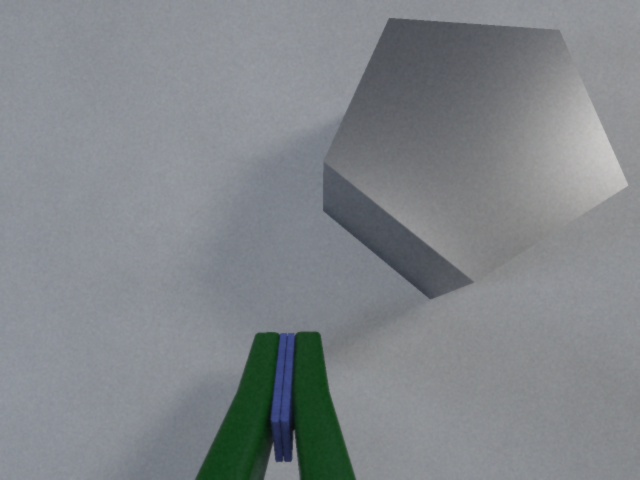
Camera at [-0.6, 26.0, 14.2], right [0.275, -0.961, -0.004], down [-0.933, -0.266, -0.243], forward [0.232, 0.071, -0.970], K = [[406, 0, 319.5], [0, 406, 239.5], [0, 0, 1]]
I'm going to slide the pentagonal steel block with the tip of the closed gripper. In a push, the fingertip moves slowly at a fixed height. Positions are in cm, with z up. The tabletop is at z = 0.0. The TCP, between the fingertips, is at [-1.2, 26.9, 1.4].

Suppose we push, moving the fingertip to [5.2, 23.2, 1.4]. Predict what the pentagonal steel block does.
It slides, and turns counterclockwise by about 20° (seen from above).

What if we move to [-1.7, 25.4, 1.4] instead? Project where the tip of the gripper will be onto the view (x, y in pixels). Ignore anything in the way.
[333, 384]

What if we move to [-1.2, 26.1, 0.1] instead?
[314, 358]
